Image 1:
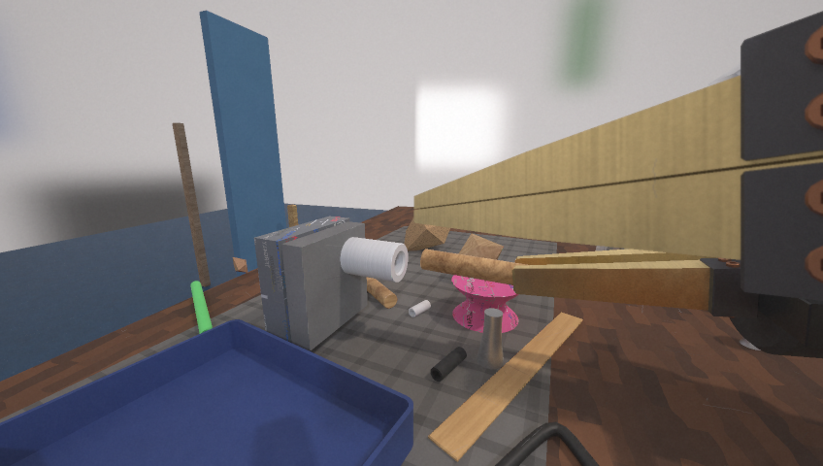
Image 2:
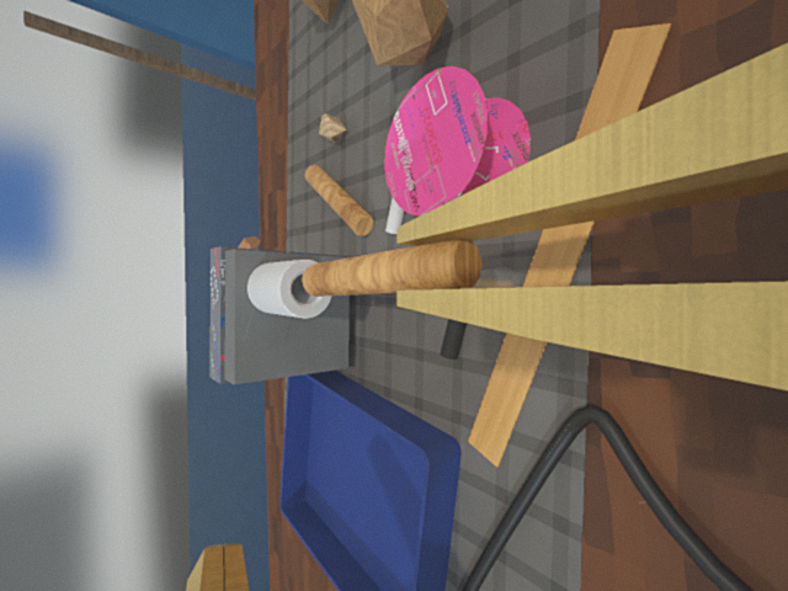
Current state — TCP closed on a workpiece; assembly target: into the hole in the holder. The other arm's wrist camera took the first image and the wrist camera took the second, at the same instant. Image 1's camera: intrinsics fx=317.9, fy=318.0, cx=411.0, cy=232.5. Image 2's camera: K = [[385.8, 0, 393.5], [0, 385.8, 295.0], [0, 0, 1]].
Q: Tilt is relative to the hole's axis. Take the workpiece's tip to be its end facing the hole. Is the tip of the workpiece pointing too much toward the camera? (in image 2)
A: Yes
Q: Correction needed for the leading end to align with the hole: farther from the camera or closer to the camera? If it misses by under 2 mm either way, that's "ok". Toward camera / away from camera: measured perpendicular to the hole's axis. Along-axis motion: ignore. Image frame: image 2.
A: farther
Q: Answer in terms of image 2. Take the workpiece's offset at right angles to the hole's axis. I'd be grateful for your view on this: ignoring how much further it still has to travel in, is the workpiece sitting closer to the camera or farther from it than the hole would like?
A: closer
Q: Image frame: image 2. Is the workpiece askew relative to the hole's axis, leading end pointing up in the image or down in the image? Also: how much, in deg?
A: down, 3.2°
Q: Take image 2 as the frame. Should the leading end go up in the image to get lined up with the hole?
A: no
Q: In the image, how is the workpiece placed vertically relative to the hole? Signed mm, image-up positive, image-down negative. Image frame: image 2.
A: +4 mm
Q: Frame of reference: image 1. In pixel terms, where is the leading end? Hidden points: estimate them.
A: (423, 258)
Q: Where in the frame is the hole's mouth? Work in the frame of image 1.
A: (400, 263)
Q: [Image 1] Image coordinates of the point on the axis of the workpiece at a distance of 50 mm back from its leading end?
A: (490, 270)
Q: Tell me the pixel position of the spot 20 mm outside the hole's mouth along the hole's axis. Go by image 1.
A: (424, 266)
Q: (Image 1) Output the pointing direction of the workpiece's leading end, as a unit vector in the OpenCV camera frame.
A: [-0.93, -0.13, 0.34]
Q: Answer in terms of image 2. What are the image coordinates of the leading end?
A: (316, 280)
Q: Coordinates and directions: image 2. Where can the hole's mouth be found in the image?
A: (307, 288)
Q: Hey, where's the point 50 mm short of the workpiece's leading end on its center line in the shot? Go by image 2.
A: (385, 272)
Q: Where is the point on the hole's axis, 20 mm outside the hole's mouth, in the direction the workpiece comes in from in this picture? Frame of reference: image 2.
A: (327, 289)
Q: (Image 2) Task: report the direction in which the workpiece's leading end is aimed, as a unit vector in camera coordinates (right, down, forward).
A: [-0.67, 0.03, 0.74]
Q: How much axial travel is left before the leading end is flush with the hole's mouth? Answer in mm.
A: 17 mm
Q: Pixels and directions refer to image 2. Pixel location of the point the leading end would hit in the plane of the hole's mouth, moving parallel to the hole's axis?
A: (299, 280)
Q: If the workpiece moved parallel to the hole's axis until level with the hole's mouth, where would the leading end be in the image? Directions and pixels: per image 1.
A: (402, 255)
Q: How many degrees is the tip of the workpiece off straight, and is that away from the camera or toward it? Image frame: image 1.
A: 3.8°, toward the camera
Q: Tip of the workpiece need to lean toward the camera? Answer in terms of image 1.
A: No
